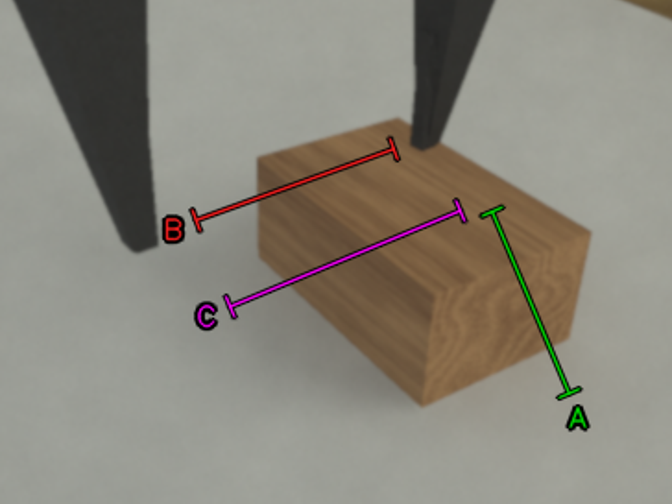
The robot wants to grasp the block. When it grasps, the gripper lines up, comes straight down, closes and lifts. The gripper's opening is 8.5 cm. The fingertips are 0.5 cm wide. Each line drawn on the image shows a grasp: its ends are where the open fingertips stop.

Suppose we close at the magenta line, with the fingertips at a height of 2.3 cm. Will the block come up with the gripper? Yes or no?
No
